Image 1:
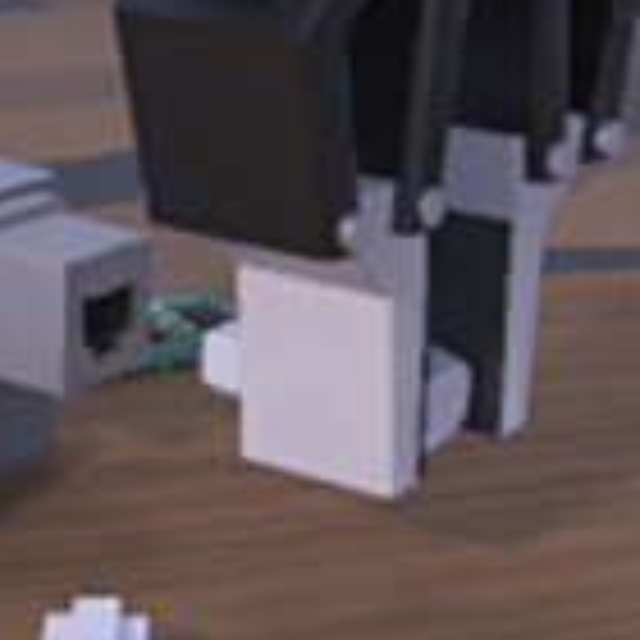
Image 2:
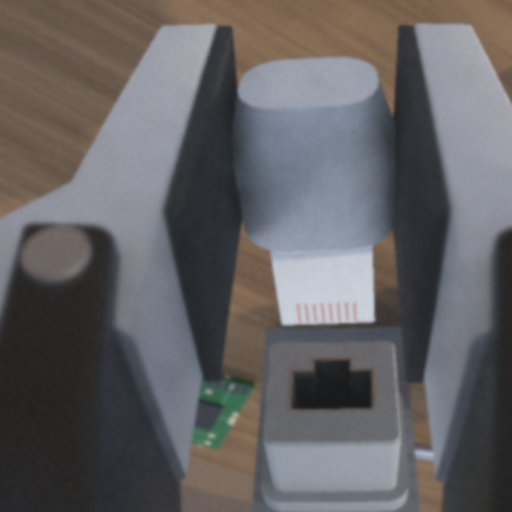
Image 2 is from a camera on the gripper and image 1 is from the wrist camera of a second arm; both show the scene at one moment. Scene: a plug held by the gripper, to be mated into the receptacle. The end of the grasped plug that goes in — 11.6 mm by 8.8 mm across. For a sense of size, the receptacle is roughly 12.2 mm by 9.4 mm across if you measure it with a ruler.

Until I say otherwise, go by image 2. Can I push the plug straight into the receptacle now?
Yes. It's lined up and straight, so guide it straight in.
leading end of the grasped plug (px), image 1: [227, 345]
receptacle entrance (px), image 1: [107, 315]
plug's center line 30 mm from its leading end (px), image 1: [422, 401]
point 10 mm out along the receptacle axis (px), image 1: [166, 331]
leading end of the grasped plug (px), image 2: [328, 305]
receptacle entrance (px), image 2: [332, 389]
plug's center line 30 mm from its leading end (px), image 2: [310, 106]
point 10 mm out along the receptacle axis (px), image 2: [330, 350]
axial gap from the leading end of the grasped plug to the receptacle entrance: 20.1 mm
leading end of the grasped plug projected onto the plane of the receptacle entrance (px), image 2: [332, 391]
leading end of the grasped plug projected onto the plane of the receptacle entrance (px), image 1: [107, 313]
